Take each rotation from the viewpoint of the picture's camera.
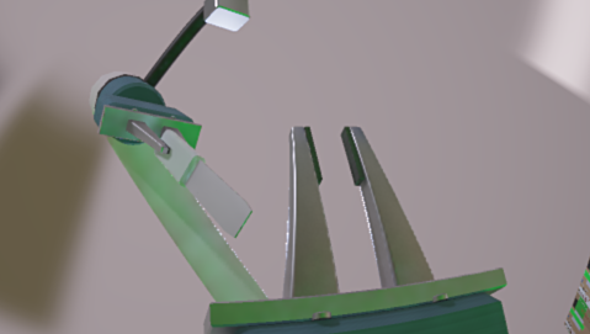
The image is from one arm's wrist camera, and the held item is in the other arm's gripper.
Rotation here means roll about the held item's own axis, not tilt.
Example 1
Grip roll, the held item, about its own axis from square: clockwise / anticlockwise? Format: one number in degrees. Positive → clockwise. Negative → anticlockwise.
14.7
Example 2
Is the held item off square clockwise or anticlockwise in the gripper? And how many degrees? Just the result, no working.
Clockwise, 14.7°
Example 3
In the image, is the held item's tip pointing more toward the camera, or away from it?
Toward
